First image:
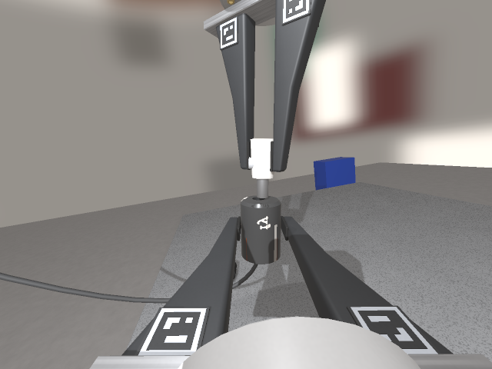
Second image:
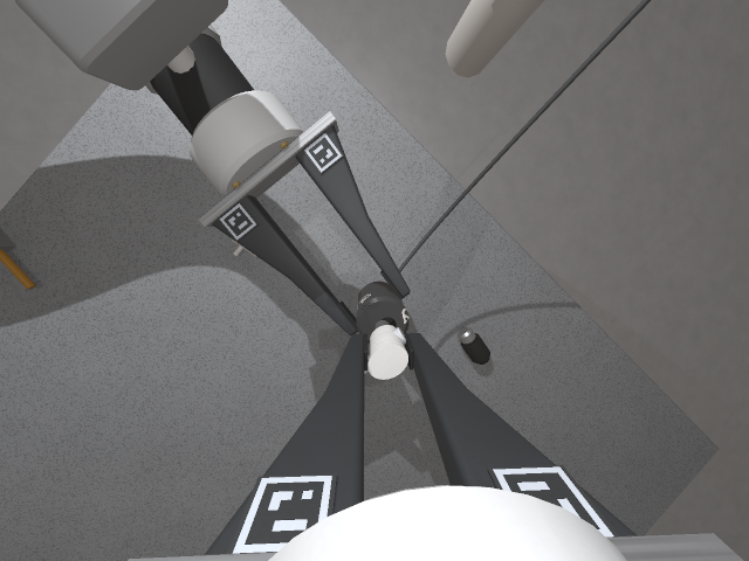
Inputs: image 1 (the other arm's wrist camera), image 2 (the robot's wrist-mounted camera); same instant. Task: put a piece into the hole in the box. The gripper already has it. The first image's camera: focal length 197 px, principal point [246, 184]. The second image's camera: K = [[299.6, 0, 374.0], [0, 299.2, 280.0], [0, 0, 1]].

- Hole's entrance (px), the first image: [258, 198]
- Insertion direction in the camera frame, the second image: [-0.05, -0.20, 0.98]
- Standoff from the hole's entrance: 1.6 mm
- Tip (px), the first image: [262, 197]
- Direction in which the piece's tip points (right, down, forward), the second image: [-0.03, -0.21, 0.98]
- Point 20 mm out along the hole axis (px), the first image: [258, 173]
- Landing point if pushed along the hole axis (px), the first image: [262, 199]
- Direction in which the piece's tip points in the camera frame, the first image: [0.00, 0.98, 0.19]
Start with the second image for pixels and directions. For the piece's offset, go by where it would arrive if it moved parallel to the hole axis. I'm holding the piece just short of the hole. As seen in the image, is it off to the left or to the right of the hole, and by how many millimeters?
To the left, 3.2 mm
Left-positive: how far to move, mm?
-3.2 mm
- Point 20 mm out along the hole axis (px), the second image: [391, 339]
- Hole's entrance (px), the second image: [387, 325]
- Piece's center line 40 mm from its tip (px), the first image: [263, 144]
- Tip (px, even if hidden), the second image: [382, 327]
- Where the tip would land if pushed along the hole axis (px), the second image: [382, 326]
